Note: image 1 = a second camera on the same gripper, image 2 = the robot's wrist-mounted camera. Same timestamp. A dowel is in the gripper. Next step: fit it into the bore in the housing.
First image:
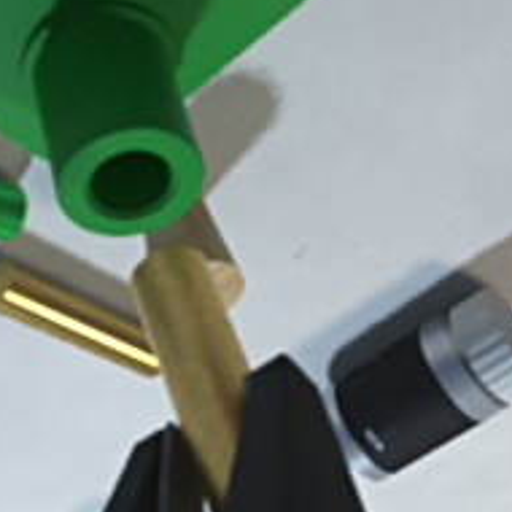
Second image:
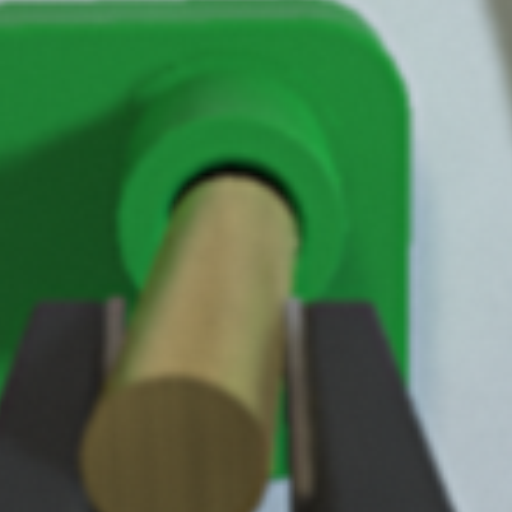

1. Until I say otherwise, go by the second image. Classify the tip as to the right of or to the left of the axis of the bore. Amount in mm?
0 mm
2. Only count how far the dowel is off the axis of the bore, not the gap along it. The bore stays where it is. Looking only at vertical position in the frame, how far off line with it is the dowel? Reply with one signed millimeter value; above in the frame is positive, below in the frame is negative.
+3 mm
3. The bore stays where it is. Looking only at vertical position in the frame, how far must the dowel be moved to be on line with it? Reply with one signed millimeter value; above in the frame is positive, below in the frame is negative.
-3 mm
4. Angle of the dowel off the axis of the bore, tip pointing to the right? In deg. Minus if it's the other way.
5
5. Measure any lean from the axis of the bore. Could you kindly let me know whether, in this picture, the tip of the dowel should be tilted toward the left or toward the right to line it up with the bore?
The tip should be tilted toward the left.
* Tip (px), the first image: [168, 275]
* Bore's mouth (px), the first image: [132, 186]
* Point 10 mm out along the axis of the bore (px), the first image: [144, 231]
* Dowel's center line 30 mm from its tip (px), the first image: [227, 428]
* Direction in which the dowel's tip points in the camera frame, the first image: [-0.31, -0.79, 0.53]
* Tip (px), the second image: [231, 241]
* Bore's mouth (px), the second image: [230, 229]
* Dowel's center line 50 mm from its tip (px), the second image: [185, 426]
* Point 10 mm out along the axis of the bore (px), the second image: [231, 254]
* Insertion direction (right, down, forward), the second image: [0.00, -0.31, 0.95]
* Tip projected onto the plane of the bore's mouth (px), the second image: [229, 198]
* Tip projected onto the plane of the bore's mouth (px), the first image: [146, 195]
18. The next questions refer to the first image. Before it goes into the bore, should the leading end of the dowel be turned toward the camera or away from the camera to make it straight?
toward
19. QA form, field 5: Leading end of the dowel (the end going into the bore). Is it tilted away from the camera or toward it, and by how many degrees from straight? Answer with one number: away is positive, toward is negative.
2°
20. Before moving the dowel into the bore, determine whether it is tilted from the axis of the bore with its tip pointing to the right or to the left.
Left
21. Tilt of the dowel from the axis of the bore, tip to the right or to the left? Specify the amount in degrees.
Left, 4°
